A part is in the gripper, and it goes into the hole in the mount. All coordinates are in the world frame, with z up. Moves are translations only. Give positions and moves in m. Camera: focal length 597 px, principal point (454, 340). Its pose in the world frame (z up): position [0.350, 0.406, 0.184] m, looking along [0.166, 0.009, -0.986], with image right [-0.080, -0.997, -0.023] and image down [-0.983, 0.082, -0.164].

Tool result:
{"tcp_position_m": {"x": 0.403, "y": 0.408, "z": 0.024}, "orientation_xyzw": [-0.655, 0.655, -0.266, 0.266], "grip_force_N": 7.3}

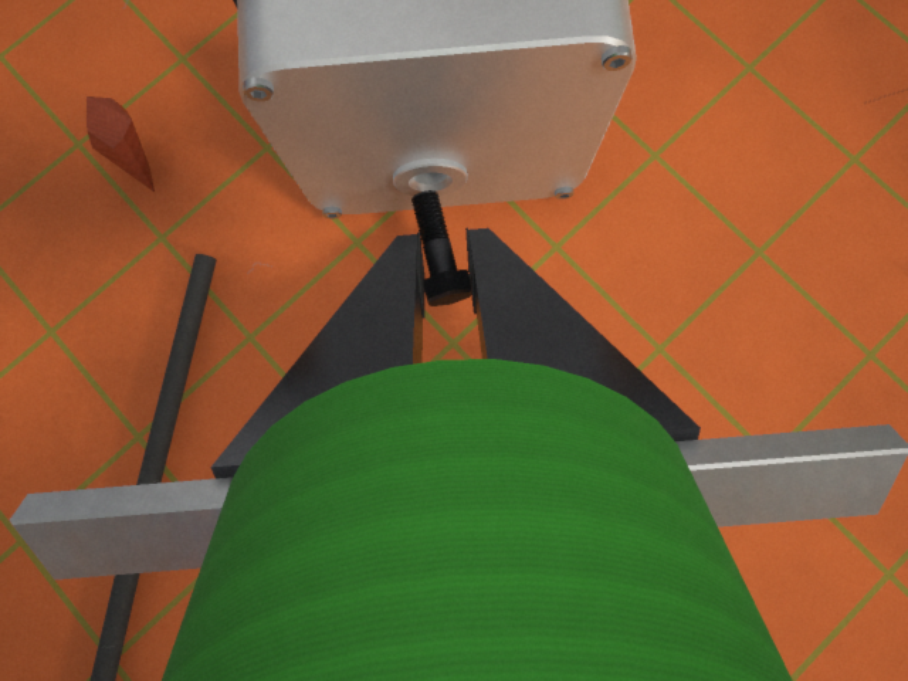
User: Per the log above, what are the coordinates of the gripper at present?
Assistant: {"x": 0.403, "y": 0.408, "z": 0.024}

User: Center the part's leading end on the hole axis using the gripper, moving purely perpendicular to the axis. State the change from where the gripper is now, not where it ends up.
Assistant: {"x": 0.000, "y": -0.002, "z": 0.002}
